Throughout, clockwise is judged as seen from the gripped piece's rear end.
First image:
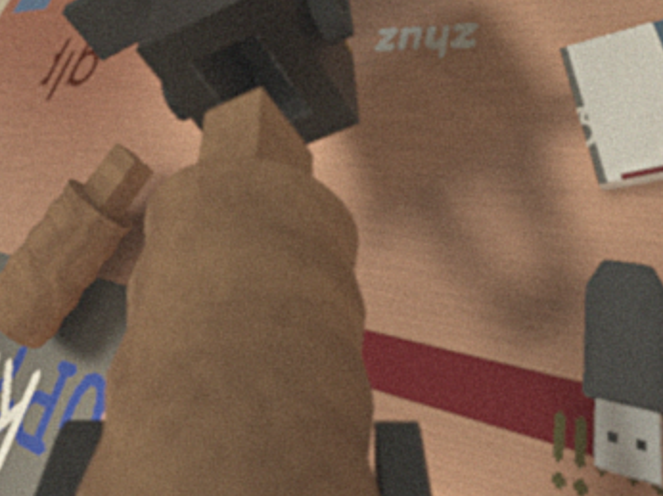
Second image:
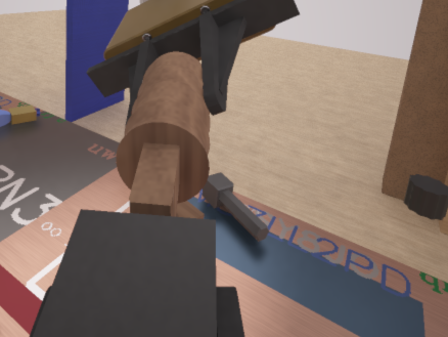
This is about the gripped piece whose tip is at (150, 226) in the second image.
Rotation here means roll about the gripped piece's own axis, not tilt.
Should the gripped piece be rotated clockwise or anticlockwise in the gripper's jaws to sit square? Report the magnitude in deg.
29° clockwise

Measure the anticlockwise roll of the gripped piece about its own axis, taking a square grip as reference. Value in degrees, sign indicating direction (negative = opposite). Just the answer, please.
29

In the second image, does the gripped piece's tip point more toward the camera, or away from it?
Toward

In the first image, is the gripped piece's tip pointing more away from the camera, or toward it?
Away
